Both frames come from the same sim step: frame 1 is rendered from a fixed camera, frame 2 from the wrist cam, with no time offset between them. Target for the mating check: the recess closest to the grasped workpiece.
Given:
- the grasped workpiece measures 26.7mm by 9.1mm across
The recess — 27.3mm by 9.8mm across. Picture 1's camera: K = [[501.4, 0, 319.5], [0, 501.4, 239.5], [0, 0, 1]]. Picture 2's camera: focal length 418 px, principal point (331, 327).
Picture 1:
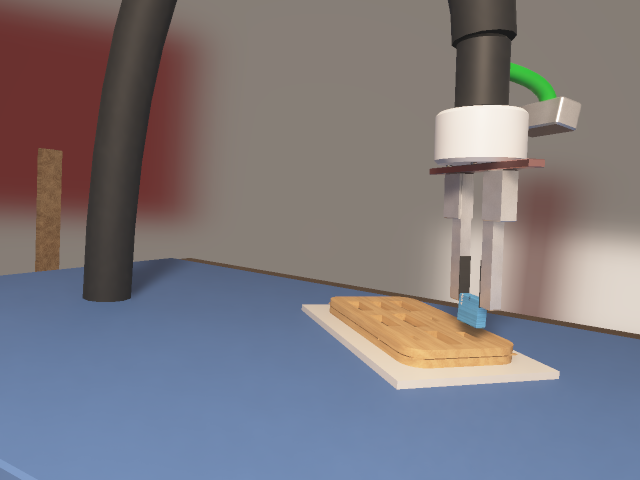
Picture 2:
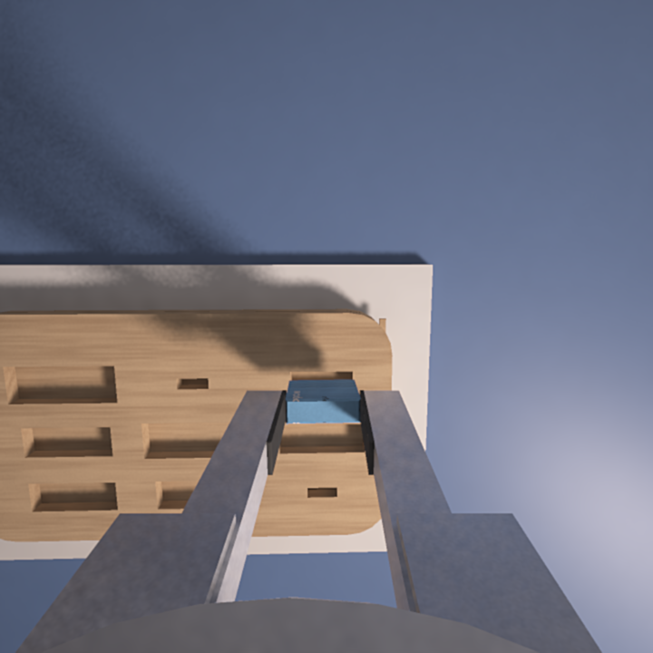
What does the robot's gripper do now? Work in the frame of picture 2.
It's lined up and straight, so slide it straight in.
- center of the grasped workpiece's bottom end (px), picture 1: (470, 324)
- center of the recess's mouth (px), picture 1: (469, 336)
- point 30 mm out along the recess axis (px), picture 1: (472, 302)
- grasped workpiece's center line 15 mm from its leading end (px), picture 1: (472, 306)
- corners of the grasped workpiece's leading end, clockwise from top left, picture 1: (458, 320), (465, 320), (483, 328), (475, 328)
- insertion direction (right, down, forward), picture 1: [-0.08, 0.99, 0.09]
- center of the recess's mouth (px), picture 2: (321, 382)
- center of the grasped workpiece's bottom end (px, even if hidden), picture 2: (322, 390)
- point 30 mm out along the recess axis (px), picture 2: (322, 406)
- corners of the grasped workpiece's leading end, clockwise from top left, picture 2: (291, 381), (352, 380), (352, 398), (291, 399)
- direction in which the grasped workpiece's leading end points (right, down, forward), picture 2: [-0.04, -0.17, 0.98]
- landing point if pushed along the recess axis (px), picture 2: (321, 382)
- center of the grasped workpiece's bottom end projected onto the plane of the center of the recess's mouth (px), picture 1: (469, 336)
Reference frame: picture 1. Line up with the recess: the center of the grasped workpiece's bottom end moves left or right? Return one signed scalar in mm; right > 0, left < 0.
-0.1
